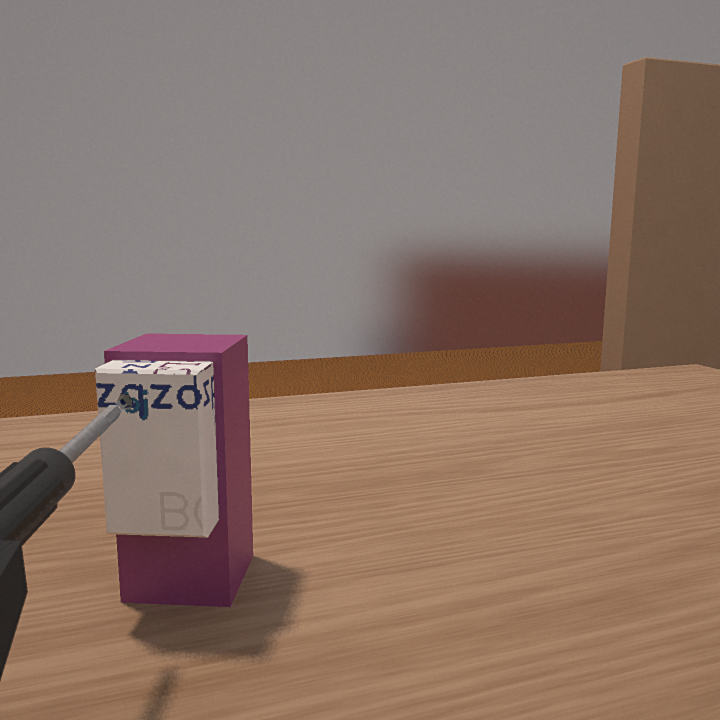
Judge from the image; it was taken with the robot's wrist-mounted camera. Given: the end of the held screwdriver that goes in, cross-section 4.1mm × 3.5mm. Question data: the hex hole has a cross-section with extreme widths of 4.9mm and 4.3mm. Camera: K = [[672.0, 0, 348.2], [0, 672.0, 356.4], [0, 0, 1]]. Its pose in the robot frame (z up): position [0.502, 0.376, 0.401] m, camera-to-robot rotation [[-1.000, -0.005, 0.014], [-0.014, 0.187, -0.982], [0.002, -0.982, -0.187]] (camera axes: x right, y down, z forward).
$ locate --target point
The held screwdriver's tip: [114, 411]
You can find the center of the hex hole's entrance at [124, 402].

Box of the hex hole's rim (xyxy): [116, 395, 132, 410]
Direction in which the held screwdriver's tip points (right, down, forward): [0.00, -0.24, 0.97]
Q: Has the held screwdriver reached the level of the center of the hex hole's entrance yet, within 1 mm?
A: No
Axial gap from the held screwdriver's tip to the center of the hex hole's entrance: 7.0 mm
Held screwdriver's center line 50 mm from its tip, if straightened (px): [9, 478]
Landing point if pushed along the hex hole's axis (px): [124, 404]
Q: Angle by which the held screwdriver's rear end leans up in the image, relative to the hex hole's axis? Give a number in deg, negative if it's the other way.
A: -3
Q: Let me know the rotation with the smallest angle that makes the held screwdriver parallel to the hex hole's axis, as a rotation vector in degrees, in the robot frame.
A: [3, 0, -4]
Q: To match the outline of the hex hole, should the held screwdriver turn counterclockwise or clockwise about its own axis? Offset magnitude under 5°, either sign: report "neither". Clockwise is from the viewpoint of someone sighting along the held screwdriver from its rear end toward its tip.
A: neither
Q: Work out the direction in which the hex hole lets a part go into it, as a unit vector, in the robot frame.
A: [-0.06, -1.00, 0.00]
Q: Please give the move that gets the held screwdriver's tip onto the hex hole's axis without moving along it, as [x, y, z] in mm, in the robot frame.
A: [0.0, 0.0, 0.5]
